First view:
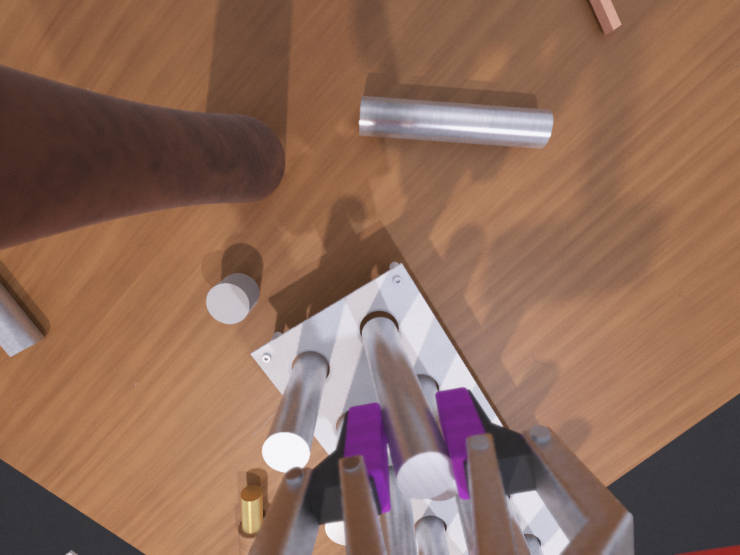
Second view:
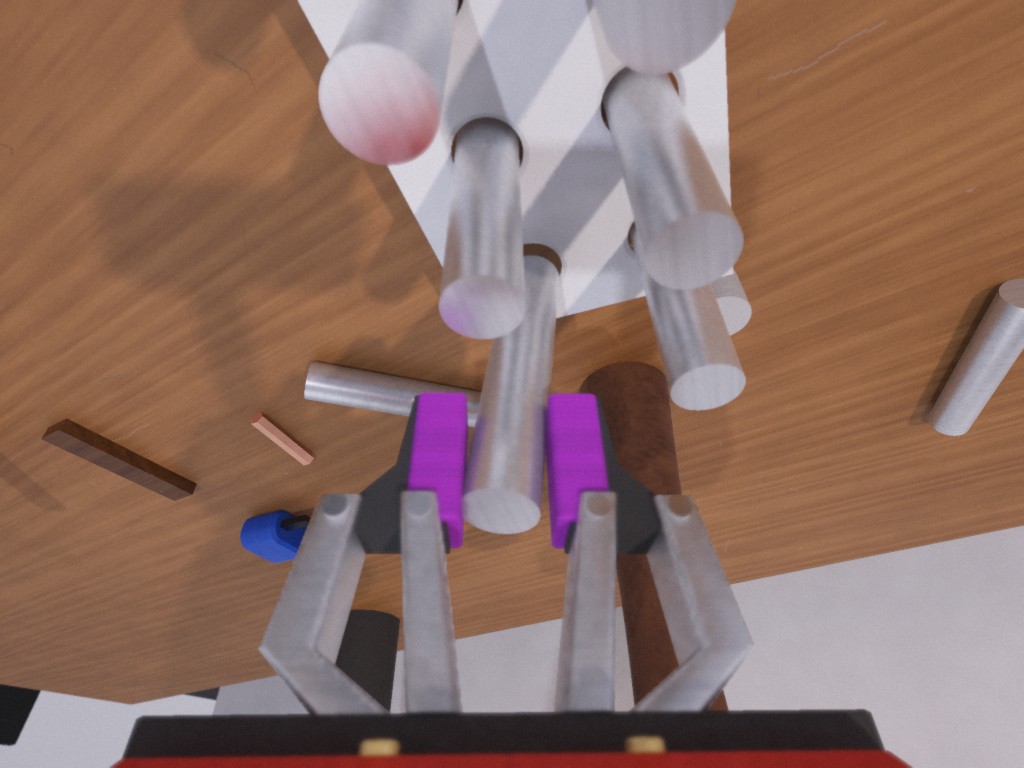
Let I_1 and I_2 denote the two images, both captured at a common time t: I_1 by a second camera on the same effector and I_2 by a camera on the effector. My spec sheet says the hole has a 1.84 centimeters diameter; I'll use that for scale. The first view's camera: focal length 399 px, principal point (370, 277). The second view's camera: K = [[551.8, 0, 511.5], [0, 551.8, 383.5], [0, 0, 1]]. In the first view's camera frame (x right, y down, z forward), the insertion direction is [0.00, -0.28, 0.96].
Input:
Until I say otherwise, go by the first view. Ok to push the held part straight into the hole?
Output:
Not yet. Tilt the held part's back end 8 degrees left and 4 degrees to the near side, pivoting on its tip. Then slide it straight in.
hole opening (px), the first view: (379, 330)
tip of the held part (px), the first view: (379, 333)
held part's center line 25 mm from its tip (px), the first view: (389, 363)
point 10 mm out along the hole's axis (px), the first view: (379, 339)
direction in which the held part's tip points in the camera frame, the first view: [-0.13, -0.34, 0.93]
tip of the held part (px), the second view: (532, 278)
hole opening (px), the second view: (532, 270)
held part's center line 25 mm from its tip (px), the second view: (524, 331)
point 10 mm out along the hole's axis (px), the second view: (533, 292)
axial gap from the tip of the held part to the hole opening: 3.8 mm
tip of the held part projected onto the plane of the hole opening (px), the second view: (531, 270)
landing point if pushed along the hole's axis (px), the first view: (379, 329)
